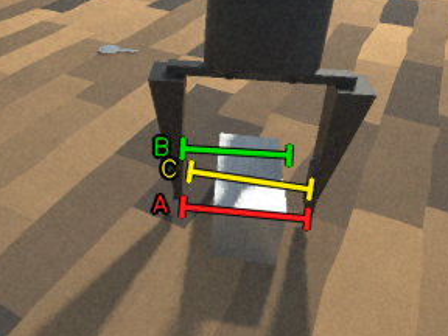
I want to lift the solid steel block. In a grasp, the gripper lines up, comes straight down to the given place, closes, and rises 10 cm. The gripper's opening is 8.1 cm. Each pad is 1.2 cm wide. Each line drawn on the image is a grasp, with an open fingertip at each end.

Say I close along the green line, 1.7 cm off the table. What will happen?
The fingers miss it, and close on air.
